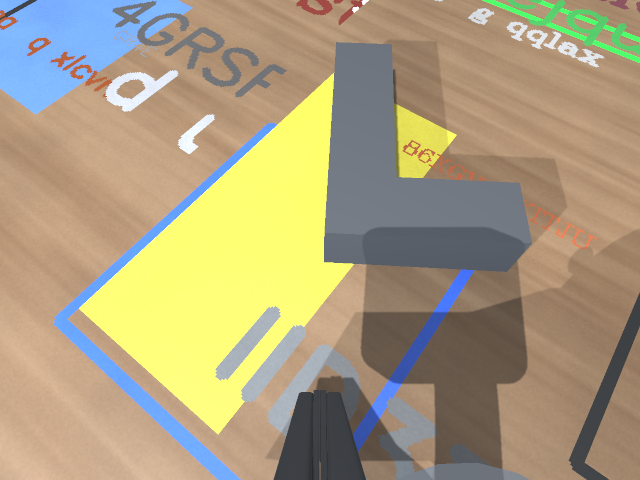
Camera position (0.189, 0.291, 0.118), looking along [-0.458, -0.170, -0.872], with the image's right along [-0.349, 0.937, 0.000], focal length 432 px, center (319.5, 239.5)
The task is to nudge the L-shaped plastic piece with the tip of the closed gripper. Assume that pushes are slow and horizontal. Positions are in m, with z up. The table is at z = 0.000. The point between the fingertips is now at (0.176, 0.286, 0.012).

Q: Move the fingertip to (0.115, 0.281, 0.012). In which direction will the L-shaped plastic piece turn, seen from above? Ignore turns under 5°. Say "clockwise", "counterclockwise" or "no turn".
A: no turn
